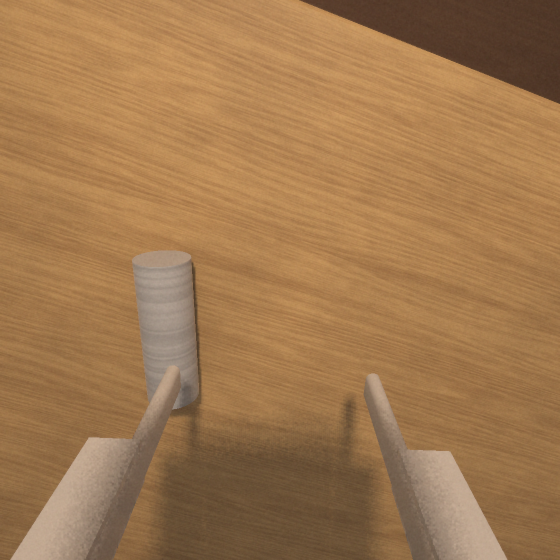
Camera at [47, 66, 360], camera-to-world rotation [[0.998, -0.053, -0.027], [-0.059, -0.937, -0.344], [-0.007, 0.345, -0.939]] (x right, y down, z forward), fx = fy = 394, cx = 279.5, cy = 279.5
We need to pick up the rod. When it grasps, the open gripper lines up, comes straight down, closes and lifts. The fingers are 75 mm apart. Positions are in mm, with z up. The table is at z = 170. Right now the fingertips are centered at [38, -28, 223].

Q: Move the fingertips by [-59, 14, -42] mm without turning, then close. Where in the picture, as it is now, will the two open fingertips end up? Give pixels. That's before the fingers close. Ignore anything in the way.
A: [81, 309] and [230, 316]

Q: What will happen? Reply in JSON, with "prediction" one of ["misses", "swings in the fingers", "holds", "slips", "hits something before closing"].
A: {"prediction": "holds"}

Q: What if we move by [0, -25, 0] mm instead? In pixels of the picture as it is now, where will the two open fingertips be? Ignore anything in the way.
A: [189, 426] and [363, 433]

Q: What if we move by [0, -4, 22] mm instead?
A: [168, 422] and [375, 430]

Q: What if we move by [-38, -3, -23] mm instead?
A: [113, 357] and [272, 363]

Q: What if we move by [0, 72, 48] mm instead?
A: [87, 231] and [407, 245]

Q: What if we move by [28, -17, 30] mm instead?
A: [245, 463] and [458, 471]

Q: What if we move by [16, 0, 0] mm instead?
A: [219, 375] and [402, 382]
